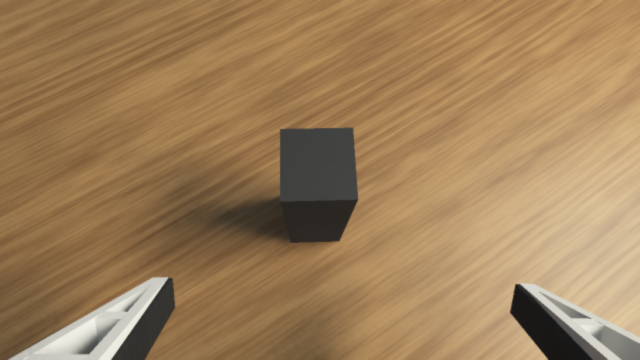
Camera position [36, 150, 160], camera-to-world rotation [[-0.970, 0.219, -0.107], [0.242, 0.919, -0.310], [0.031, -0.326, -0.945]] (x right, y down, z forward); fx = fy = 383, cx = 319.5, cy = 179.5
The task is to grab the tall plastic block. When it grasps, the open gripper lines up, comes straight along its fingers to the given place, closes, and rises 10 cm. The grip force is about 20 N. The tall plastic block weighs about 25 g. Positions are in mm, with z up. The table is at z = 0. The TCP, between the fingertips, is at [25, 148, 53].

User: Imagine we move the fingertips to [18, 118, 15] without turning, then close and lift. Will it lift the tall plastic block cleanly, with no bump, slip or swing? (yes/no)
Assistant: yes

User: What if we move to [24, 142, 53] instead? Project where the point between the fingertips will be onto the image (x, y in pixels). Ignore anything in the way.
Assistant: [342, 272]

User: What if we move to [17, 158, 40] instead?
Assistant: [377, 325]
